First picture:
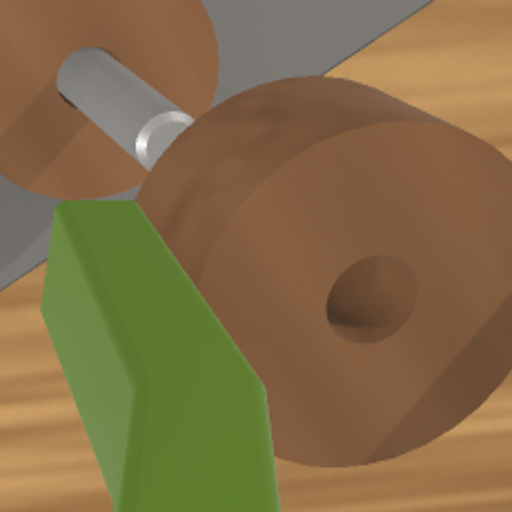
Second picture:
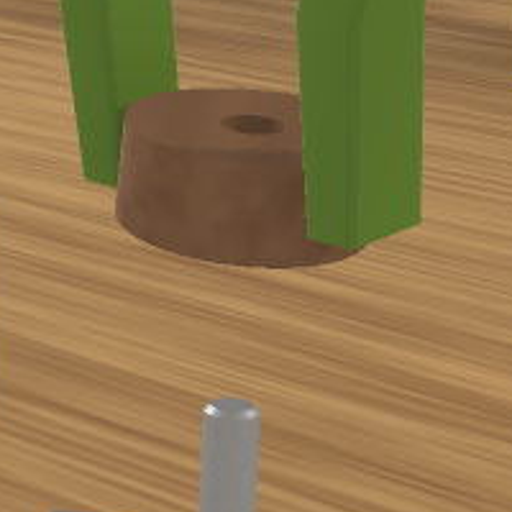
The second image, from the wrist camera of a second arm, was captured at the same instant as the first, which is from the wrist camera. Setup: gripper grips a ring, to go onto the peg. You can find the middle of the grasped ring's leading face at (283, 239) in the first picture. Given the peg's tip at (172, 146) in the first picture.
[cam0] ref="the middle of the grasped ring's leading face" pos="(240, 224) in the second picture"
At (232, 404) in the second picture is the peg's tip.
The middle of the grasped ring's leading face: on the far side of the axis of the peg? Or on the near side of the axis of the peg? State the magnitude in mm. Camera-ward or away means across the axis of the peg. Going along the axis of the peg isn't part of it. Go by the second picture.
near side, 0.8 mm
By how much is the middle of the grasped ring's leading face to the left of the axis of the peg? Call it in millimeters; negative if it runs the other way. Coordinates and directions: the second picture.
0.0
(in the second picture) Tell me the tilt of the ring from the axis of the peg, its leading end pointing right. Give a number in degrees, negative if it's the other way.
-4
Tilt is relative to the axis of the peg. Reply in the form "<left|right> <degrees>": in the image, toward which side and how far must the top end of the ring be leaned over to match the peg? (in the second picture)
left 4
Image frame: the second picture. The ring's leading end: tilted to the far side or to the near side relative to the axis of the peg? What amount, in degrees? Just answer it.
far side, 4 degrees
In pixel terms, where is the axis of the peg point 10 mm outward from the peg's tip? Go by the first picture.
(214, 180)
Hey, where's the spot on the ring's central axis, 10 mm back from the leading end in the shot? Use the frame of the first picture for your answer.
(353, 287)
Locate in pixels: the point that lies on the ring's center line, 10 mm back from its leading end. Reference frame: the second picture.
(250, 144)
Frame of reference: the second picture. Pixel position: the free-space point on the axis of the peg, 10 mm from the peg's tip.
(235, 325)
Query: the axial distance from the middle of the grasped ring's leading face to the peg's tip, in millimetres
22.9 mm
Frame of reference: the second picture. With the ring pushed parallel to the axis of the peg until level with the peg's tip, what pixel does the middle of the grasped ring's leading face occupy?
(231, 406)
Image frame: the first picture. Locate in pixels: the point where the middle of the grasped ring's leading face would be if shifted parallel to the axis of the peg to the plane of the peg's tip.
(177, 152)
